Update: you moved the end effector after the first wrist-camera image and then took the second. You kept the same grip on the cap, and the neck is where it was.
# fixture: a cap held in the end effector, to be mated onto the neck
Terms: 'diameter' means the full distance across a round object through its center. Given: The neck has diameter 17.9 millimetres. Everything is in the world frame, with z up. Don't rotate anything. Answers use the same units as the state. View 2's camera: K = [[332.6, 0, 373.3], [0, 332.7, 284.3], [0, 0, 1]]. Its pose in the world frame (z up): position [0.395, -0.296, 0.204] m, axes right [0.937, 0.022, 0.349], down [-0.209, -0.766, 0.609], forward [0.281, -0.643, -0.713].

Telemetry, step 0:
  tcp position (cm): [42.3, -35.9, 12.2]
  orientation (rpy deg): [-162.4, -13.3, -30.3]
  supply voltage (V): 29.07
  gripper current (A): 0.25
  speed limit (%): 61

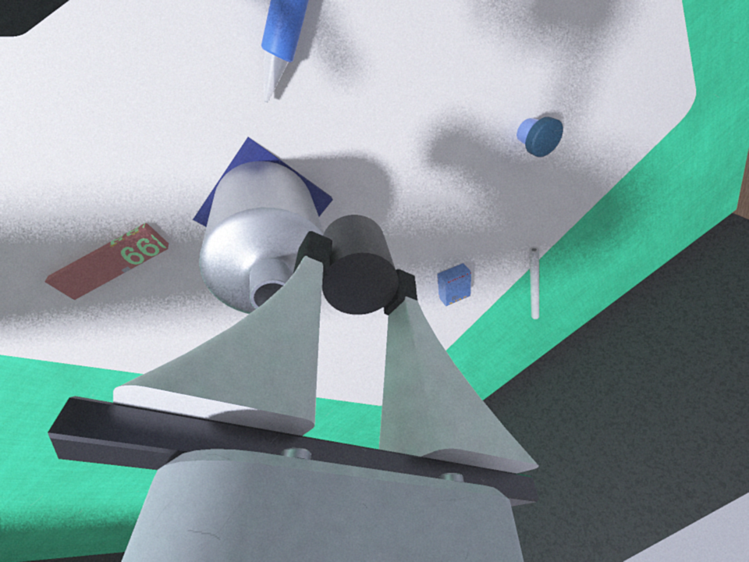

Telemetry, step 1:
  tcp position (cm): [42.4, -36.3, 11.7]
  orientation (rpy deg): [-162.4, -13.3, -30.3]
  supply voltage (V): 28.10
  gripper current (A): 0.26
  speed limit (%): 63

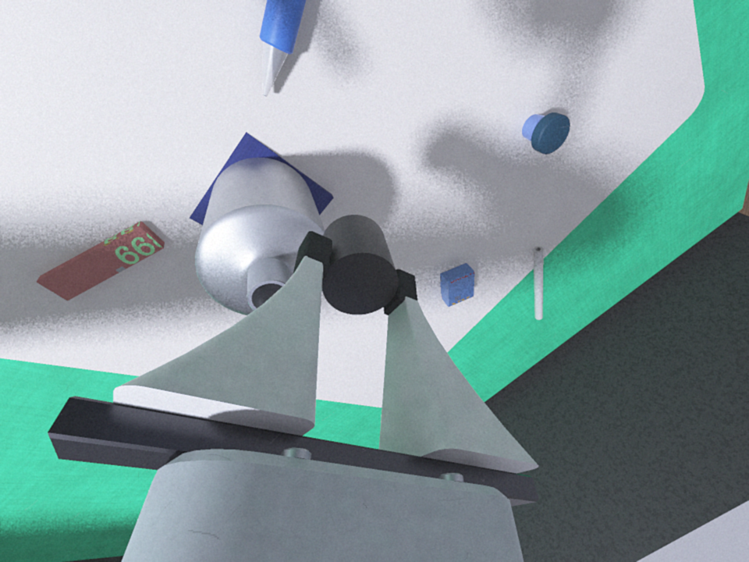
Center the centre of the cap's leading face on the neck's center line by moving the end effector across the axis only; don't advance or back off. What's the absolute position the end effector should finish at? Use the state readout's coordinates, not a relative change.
[39.0, -38.4, 11.6]

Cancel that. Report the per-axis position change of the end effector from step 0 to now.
[0.1, -0.4, -0.5]

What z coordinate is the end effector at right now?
11.7
